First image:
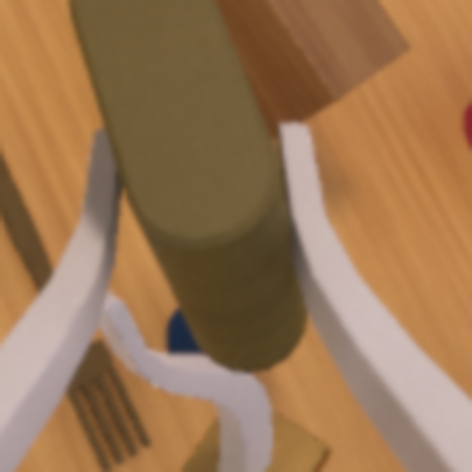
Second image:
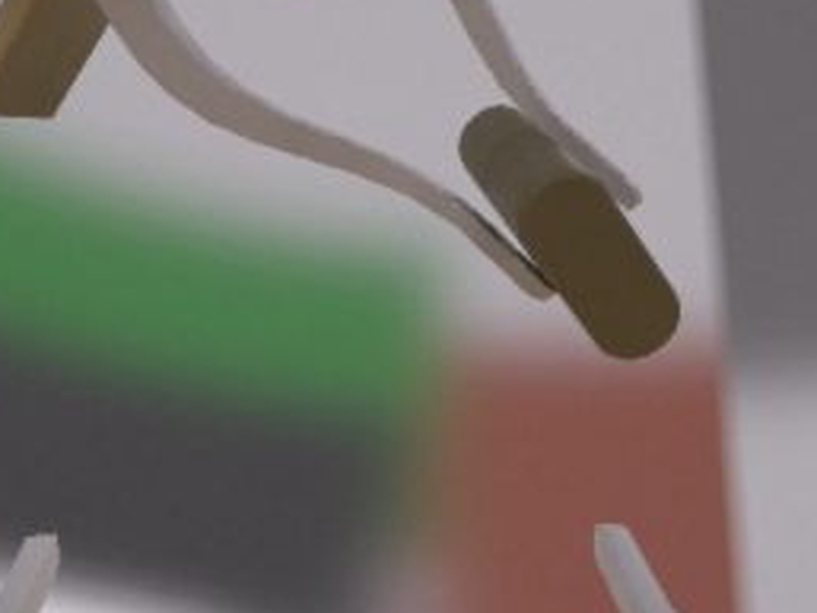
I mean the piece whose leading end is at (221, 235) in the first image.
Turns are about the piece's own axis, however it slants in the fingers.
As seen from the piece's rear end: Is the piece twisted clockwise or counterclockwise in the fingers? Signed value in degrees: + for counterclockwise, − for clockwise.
17
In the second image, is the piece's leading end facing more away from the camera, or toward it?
Toward
